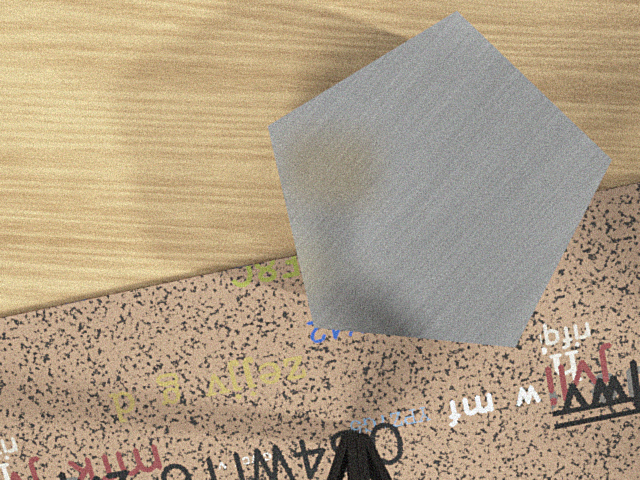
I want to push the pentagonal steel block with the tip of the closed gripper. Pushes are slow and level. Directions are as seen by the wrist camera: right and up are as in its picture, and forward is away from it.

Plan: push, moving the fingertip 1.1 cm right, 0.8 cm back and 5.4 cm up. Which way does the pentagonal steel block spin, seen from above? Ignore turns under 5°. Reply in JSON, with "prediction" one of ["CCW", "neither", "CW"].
{"prediction": "neither"}
